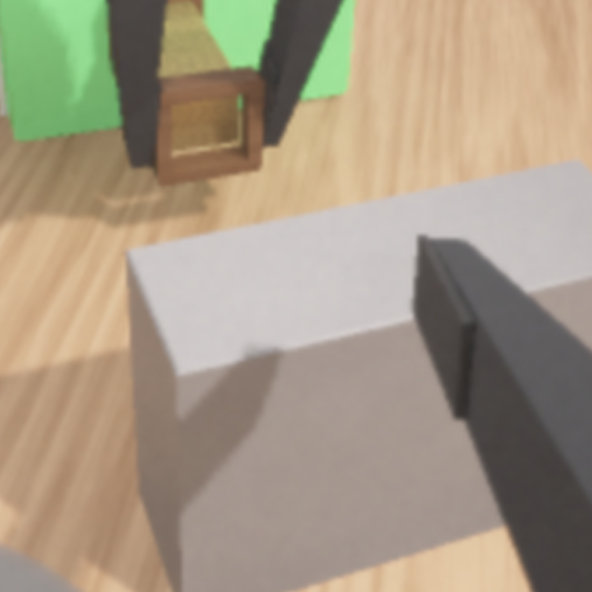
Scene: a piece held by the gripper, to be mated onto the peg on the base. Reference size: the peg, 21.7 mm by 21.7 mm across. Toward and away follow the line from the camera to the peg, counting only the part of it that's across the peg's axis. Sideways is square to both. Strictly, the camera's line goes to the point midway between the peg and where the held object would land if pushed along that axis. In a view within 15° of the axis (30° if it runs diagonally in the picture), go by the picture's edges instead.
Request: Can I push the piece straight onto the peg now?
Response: Yes. It's lined up and straight, so push it straight on.
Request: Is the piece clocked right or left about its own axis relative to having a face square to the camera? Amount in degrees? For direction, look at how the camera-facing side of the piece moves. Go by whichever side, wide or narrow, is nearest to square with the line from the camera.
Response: Right, 23 degrees
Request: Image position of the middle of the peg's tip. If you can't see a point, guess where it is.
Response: (201, 115)
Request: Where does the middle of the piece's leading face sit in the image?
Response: (202, 118)
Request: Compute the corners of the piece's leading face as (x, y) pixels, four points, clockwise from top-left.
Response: (148, 78), (254, 64), (252, 154), (151, 171)
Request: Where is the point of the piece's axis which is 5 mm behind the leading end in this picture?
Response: (207, 127)
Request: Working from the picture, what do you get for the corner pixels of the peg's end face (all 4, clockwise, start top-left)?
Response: (163, 87), (238, 77), (237, 141), (165, 152)
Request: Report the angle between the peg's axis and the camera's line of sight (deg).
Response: 35 degrees
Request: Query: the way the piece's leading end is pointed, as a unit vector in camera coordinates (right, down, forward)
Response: [-0.30, -0.53, 0.79]
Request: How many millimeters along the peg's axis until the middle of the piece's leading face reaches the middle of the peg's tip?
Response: 1.5 mm
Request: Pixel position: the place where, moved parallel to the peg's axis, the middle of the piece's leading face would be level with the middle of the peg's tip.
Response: (201, 115)
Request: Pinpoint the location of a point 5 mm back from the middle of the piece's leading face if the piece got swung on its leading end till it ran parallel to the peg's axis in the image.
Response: (207, 127)
